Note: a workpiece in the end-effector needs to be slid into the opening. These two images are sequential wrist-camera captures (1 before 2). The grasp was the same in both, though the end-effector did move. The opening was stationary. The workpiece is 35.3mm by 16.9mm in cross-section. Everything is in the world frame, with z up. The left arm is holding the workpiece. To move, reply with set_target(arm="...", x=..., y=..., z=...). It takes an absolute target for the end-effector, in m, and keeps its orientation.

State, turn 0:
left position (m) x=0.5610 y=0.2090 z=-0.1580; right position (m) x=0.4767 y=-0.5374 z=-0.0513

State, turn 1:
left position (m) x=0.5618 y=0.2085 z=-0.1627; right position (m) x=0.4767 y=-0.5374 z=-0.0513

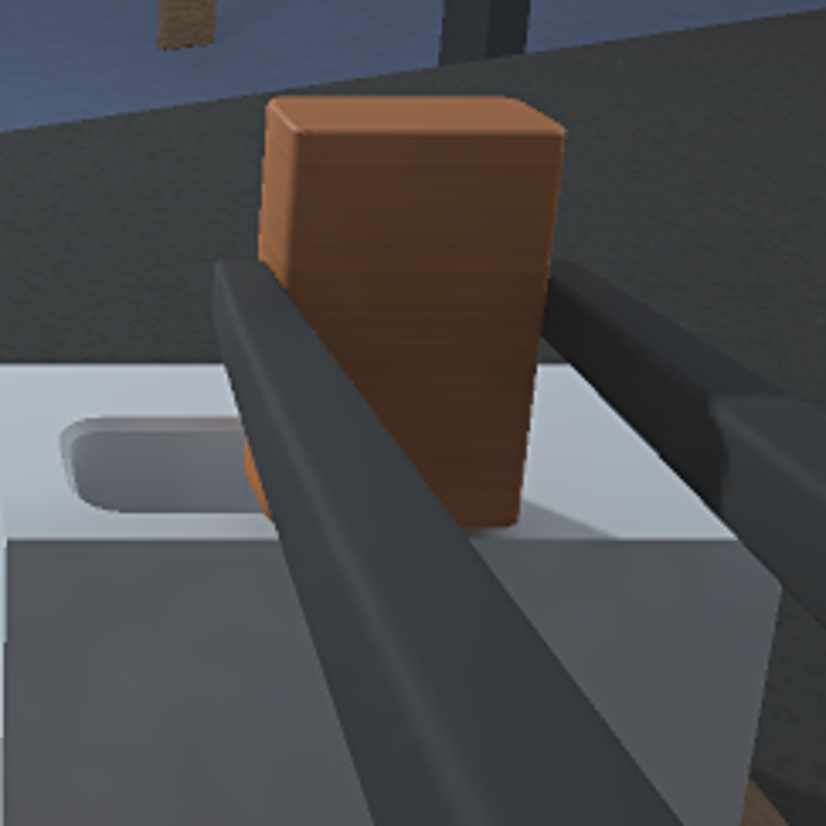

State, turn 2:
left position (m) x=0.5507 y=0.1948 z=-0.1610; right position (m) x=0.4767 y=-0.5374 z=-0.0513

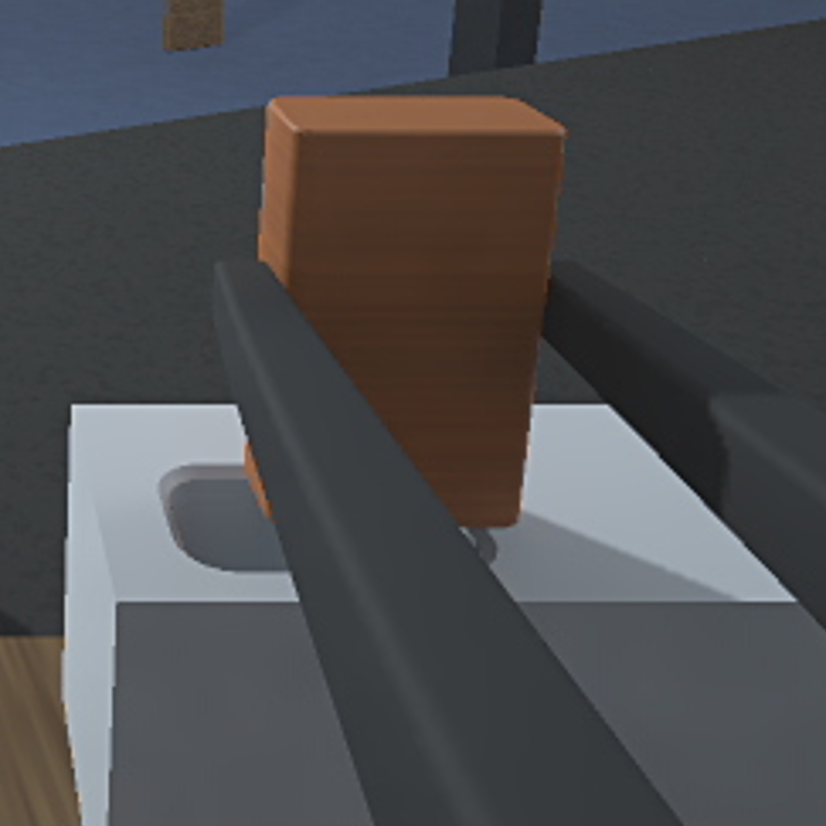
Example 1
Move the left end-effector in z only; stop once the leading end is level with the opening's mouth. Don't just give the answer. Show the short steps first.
Now at x=0.5507 y=0.1948 z=-0.1610
Move by x=0.0000 y=0.0000 z=-0.0035
x: 0.5507 + 0.0000 = 0.5507
y: 0.1948 + 0.0000 = 0.1948
z: -0.1610 - 0.0035 = -0.1645
So: set_target(arm="left", x=0.5507, y=0.1948, z=-0.1645)
